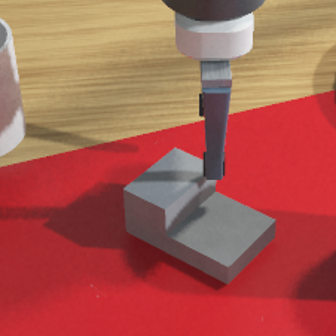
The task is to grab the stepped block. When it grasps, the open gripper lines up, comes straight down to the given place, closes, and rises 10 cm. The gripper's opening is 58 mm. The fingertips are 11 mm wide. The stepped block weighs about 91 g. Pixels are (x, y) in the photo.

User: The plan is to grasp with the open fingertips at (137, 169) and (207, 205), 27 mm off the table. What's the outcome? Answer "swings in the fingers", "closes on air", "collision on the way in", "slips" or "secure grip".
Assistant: secure grip
